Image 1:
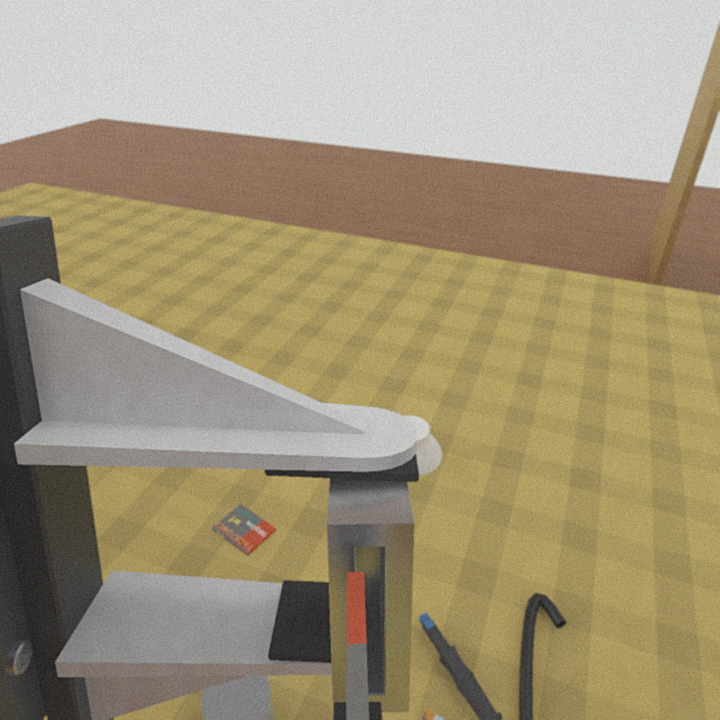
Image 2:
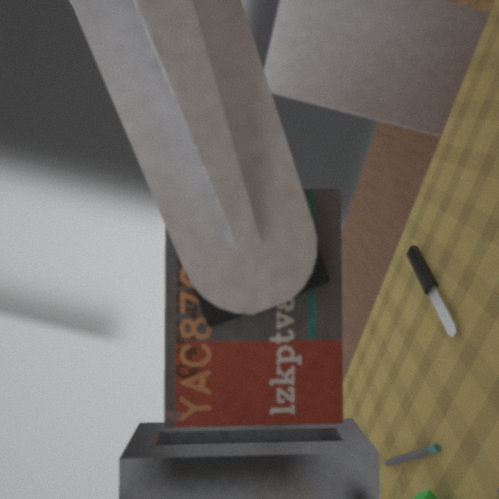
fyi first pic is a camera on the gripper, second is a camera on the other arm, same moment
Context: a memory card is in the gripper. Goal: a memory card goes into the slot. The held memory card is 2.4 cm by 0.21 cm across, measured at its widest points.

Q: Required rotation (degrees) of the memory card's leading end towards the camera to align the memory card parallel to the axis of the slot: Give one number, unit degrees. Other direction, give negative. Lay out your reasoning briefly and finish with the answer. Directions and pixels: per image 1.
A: If it were straight, the memory card would be seen about 46° from end-on
It's seen about 46° from end-on
Its back end leans 46 - 46 = 0°
Final answer: 0
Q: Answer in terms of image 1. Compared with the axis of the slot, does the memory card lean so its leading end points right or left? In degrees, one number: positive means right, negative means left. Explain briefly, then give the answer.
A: Leading end at [356, 644]
10 mm back along its center line: [357, 713]
If it were straight, that would be at [357, 713]
The difference has a component of 0.1 px right
At about 8.55 px/mm, that's 0.1 / 8.55 = 0.0 mm
Its back end leans asin(0.0 / 10) = 0° that way
Final answer: 0
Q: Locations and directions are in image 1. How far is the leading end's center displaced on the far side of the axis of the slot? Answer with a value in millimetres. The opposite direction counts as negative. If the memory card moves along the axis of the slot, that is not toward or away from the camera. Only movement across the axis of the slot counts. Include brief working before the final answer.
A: Image 1: leading end at [356, 644], slot at [370, 625]
Image 2: leading end at [254, 423], slot at [249, 436]
Let g be the gap along the axis, d the offset away from image 1's camera, and s the offset to the right in image 1
s ≈ -2.0 mm
In image 1 it looks 2.2 mm out along the axis: 0.71 g + 0.71 d + 0.01 s = 2.2
In image 2 it looks 0.7 mm across the axis (right is positive): 1.0 d - 0.06 s = 0.7
Solving: g = 2.5 mm, d = 0.6 mm
Final answer: 0.6
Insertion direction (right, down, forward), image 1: [-0.02, -0.34, 0.94]
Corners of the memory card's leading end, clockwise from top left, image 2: [166, 421], [339, 418], [343, 424], [164, 428]
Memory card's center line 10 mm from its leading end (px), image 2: [254, 349]
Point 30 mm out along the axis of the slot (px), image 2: [248, 224]
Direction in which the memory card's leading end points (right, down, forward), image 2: [0.00, 1.00, -0.03]
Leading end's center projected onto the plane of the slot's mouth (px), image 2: [254, 442]
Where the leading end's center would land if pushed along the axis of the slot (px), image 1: [356, 628]
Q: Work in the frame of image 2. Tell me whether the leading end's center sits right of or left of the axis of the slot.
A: Right
